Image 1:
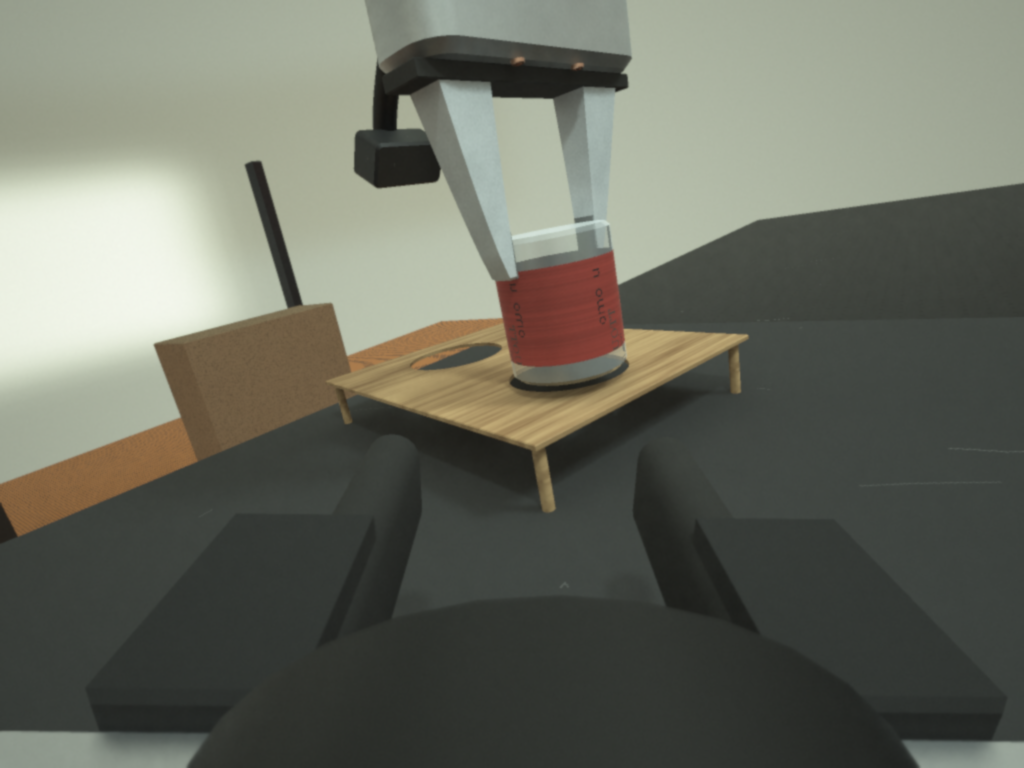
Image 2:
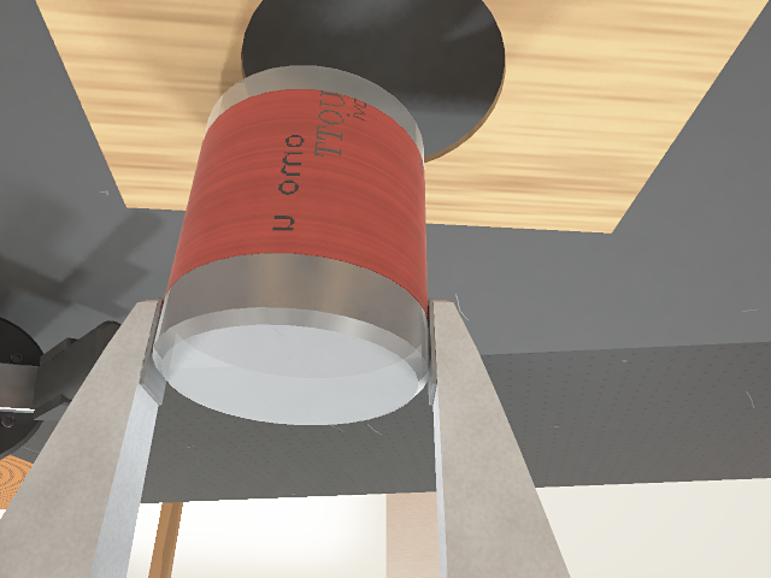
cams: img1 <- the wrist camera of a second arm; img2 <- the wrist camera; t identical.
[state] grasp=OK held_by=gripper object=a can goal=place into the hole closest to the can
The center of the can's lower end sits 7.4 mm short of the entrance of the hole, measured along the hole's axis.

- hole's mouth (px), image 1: (567, 370)
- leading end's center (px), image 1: (569, 367)
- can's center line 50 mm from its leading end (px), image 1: (551, 257)
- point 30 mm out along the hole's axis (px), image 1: (558, 311)
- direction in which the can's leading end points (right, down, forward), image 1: [0.19, 0.94, 0.30]
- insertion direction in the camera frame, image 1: [0.17, 0.94, 0.29]
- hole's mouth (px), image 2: (373, 81)
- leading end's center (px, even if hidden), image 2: (317, 148)
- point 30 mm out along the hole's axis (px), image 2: (372, 180)
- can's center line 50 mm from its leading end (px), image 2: (298, 331)
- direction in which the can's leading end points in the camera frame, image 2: [0.02, -0.85, 0.52]
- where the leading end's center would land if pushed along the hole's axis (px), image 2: (318, 127)
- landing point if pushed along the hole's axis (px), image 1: (572, 382)

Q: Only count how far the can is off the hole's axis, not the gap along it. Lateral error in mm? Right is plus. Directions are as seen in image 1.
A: 1 mm

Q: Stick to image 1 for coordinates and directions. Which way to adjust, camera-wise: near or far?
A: Far.

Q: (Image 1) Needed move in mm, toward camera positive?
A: -20 mm

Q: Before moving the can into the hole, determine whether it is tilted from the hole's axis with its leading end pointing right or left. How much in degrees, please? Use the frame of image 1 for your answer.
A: right, 1 degree

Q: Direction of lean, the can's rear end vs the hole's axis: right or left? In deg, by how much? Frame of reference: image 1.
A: left, 1 degree

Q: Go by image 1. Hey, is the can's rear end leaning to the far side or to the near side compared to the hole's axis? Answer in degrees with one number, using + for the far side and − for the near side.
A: -1

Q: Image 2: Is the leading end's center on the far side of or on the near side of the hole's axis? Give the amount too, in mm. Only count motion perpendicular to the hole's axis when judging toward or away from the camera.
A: far side, 15 mm

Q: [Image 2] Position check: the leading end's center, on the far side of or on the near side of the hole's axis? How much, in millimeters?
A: far side, 15 mm

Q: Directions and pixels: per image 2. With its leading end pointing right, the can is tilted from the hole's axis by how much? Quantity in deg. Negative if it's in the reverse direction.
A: 1
